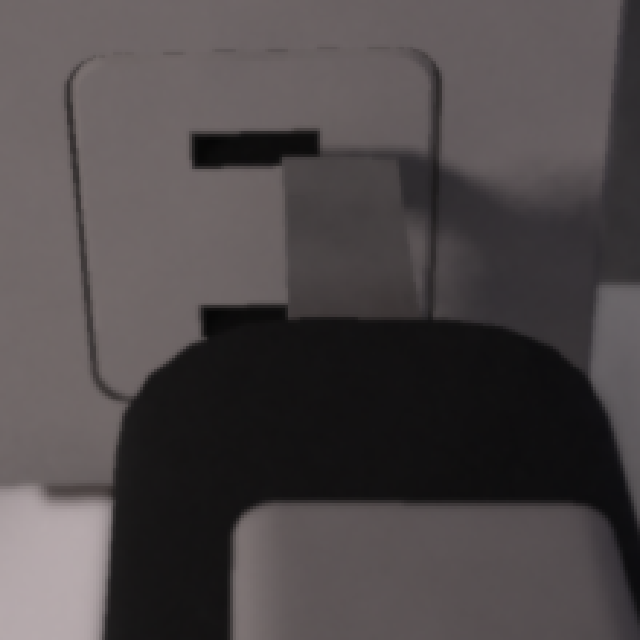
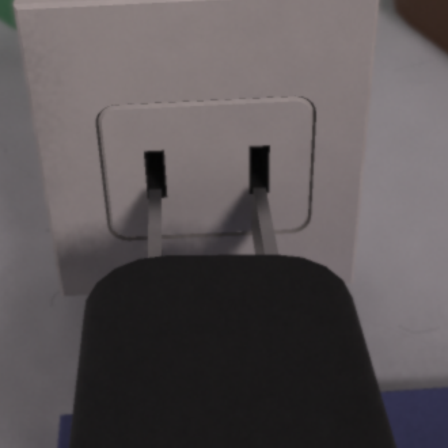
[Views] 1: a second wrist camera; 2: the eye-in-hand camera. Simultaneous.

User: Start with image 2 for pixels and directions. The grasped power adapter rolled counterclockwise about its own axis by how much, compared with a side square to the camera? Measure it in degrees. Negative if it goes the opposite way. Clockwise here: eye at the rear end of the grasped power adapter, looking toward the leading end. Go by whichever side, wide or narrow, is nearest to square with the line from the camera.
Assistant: -4.8
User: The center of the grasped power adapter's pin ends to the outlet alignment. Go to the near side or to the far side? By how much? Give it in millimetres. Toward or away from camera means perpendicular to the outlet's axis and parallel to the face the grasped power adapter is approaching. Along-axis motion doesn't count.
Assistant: Near side, 4 mm
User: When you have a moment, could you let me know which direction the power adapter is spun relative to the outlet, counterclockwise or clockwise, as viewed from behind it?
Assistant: Clockwise
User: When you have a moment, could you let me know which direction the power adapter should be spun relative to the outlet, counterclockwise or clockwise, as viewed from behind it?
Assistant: Counterclockwise
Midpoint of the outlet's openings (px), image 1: (258, 237)
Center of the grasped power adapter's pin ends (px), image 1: (333, 253)
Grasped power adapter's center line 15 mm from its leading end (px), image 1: (350, 450)
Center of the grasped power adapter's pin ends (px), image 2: (206, 206)
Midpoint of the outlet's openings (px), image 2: (207, 172)
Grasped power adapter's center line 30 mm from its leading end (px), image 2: (225, 427)
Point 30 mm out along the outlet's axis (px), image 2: (226, 383)
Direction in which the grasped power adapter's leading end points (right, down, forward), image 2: [-0.01, -0.48, 0.88]
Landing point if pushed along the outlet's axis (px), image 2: (206, 200)
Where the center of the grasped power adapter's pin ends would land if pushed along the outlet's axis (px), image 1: (332, 239)
